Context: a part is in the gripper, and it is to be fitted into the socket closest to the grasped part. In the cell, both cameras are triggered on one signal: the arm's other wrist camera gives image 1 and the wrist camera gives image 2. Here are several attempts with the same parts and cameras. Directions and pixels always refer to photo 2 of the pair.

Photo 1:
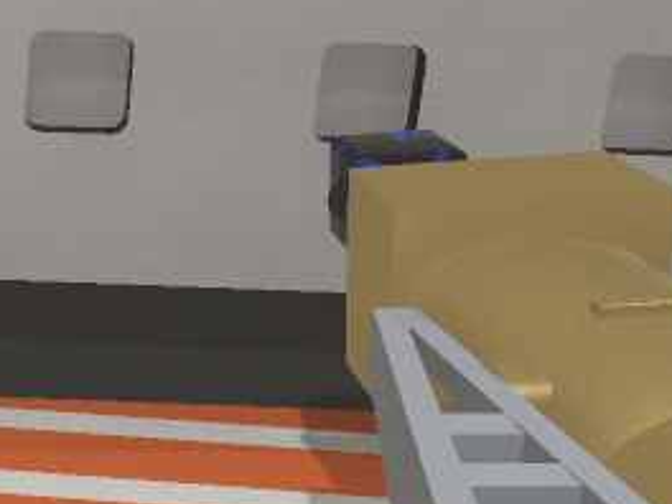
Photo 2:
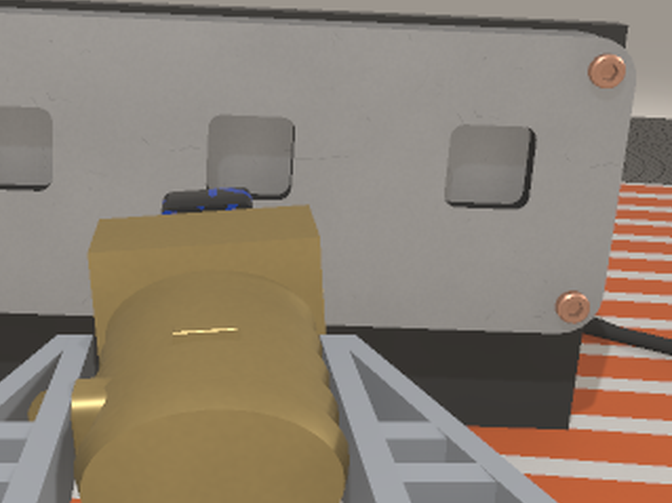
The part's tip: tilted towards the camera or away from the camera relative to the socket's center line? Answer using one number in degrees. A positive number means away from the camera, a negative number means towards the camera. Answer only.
0
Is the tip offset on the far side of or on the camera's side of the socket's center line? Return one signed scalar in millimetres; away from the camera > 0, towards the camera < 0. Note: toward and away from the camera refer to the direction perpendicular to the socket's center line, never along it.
4.1
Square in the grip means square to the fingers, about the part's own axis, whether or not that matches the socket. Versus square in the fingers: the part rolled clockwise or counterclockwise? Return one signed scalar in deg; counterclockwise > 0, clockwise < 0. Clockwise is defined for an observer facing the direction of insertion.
4
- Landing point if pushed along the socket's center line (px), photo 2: (209, 184)

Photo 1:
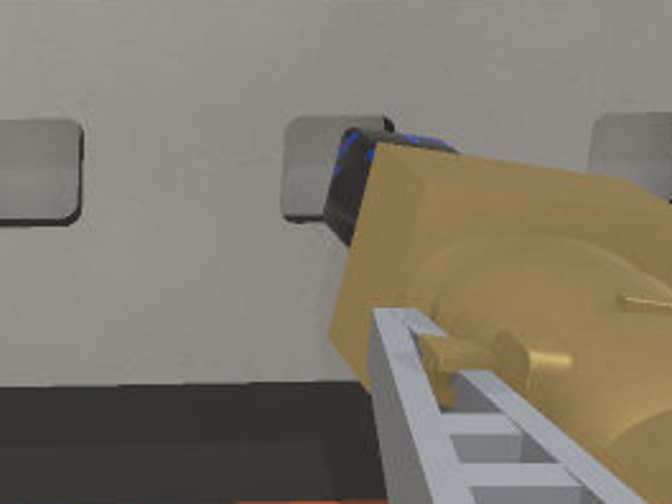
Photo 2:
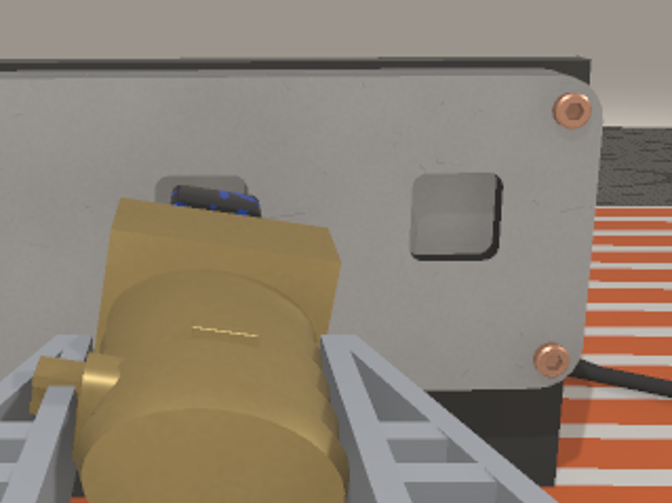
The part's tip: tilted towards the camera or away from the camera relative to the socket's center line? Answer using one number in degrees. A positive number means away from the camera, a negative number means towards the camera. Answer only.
-2
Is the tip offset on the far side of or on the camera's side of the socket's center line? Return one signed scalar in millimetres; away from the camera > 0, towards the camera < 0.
-1.8
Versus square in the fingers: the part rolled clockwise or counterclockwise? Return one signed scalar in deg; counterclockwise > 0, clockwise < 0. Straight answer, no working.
-9
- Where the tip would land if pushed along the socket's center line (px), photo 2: (207, 208)

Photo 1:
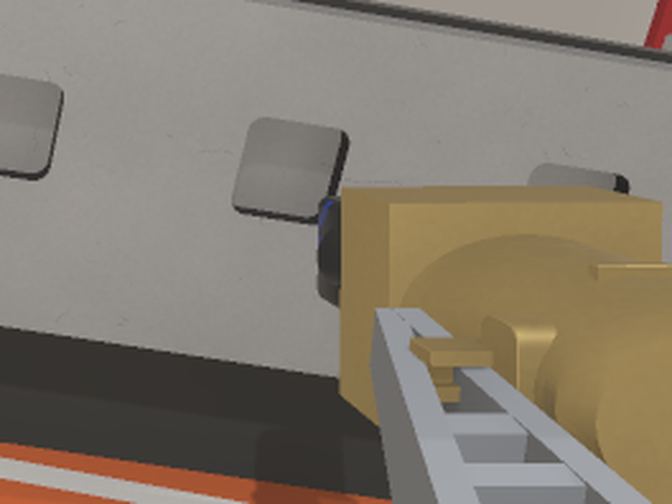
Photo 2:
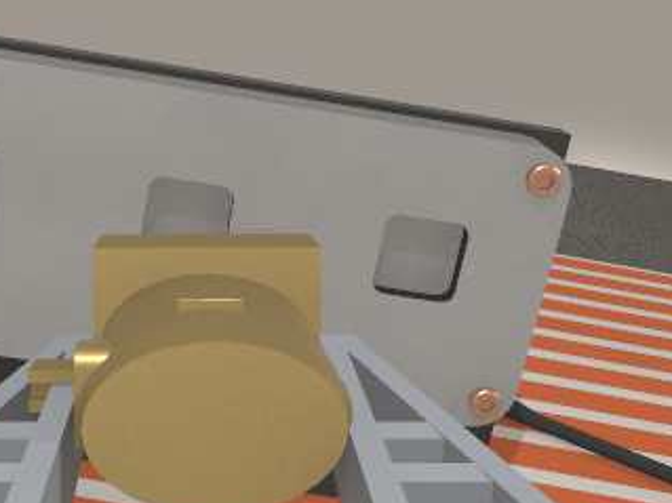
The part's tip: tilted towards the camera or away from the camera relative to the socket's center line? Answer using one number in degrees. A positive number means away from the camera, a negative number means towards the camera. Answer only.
12
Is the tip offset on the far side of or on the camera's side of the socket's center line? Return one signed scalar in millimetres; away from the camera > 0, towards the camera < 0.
1.9
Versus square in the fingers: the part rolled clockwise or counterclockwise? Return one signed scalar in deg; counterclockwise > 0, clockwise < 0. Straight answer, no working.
0
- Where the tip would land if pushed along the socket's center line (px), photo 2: (202, 233)

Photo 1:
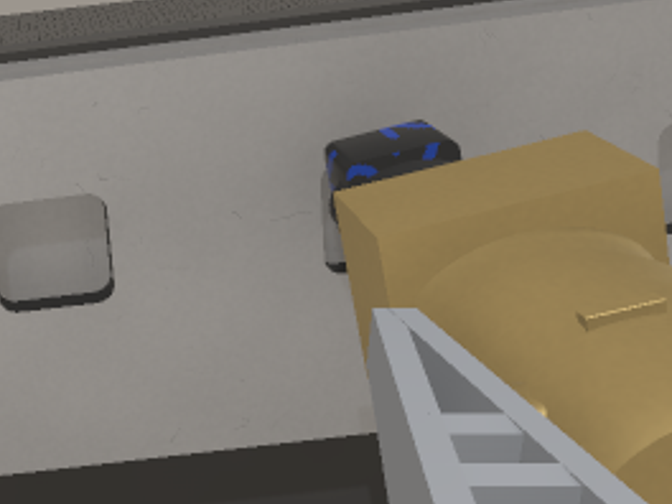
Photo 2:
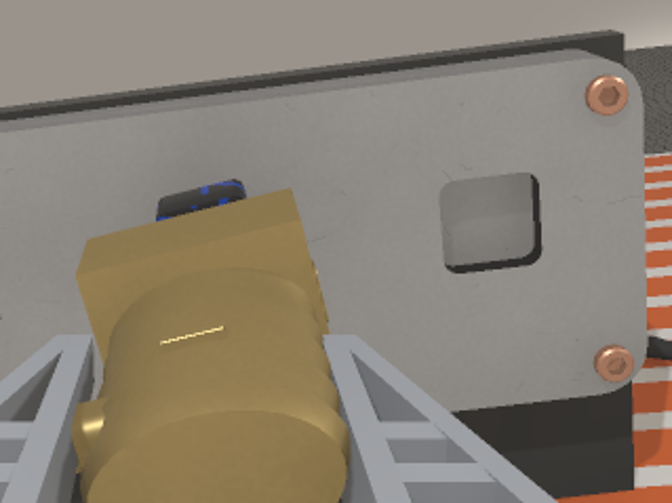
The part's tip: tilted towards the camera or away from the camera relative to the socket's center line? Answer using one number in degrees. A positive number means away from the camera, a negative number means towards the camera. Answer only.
-1
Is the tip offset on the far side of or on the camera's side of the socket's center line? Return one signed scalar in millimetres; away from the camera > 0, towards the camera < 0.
-5.2
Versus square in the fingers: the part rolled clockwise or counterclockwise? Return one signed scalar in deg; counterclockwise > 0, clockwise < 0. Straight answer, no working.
15
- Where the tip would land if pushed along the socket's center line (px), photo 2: (209, 224)

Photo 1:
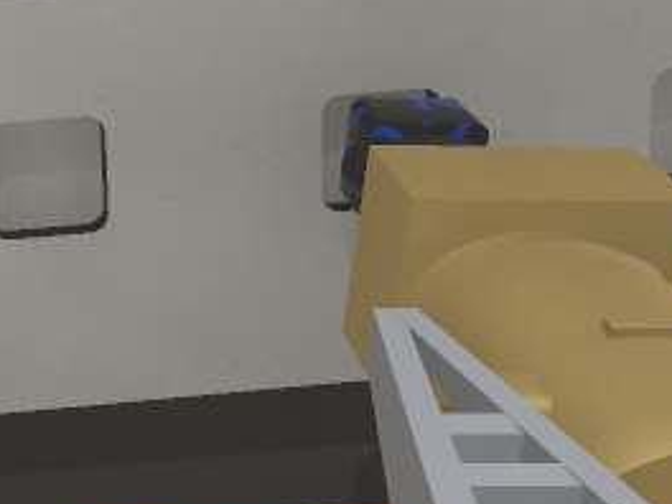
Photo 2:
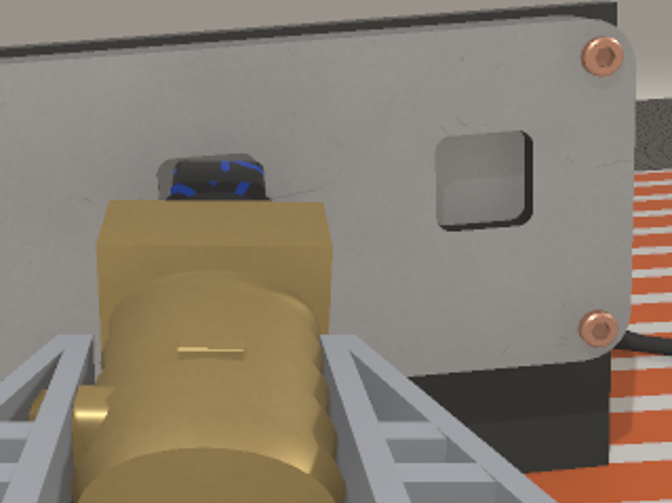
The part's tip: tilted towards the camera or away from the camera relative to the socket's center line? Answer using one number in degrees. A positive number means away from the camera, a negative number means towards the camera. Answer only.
-8
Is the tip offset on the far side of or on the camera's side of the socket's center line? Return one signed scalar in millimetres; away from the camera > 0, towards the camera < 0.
-0.7
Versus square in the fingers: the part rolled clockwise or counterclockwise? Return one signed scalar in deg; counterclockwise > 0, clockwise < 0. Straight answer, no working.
0
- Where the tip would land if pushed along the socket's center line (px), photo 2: (218, 197)

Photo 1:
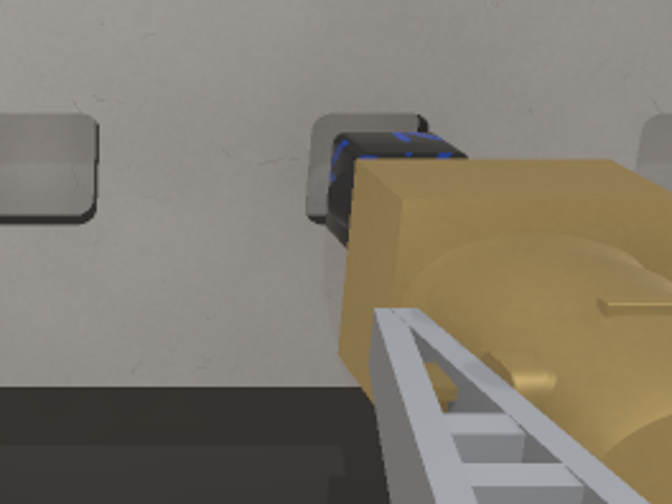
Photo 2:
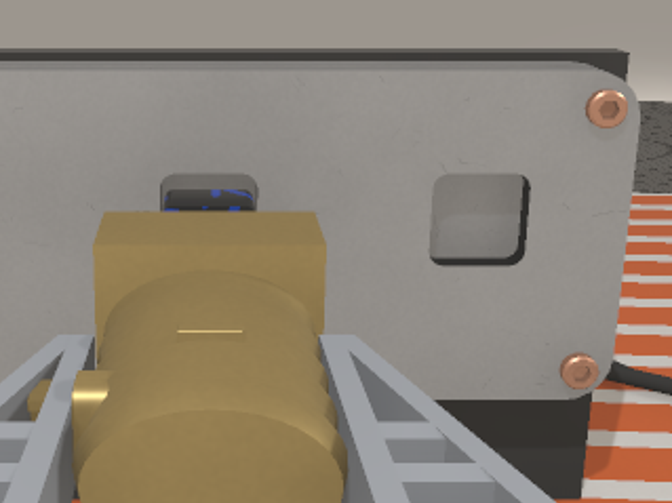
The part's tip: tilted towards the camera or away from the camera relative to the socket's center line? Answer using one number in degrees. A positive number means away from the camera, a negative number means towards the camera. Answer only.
0
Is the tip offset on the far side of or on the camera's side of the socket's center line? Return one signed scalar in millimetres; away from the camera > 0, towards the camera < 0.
0.0
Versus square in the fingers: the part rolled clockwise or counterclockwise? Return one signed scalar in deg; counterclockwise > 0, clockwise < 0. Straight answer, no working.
0
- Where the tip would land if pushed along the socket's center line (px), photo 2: (208, 220)
